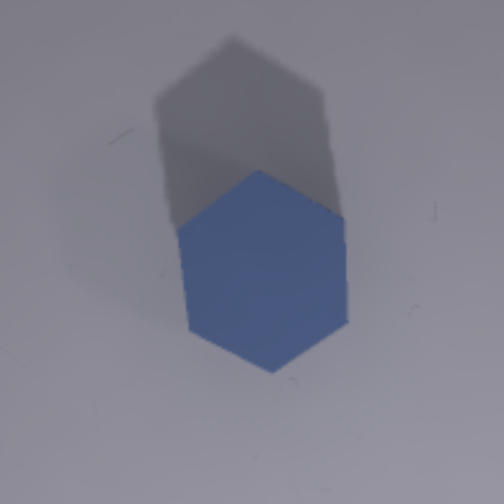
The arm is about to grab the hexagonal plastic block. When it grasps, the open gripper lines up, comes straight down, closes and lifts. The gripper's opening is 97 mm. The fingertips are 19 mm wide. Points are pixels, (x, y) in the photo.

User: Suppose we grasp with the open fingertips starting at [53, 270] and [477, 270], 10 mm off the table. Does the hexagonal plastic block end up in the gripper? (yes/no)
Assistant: yes
